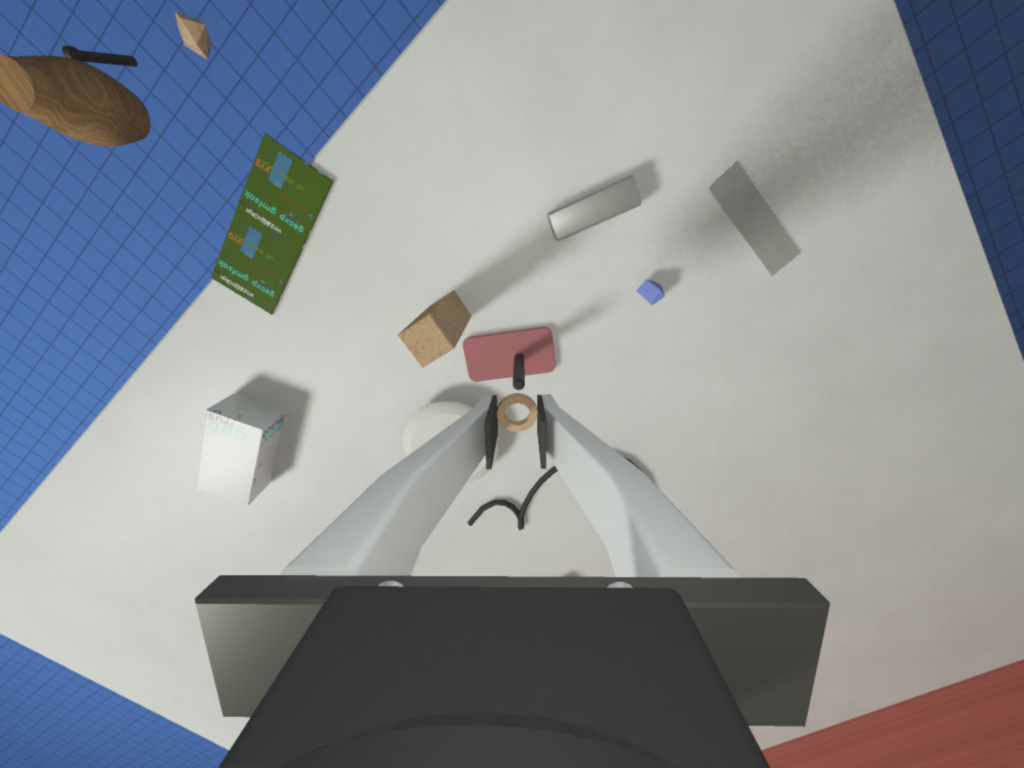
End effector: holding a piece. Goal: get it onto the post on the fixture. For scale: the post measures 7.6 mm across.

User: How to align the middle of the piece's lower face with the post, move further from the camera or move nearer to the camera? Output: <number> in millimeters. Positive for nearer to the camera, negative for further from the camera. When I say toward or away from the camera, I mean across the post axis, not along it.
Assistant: -6
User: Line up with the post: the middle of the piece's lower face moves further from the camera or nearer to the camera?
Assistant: Further
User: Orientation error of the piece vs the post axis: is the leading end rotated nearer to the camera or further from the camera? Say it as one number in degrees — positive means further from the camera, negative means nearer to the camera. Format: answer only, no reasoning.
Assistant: -3
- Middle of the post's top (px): (518, 385)
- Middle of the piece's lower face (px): (517, 410)
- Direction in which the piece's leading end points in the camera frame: [-0.02, -0.44, 0.90]
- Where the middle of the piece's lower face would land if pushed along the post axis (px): (518, 375)
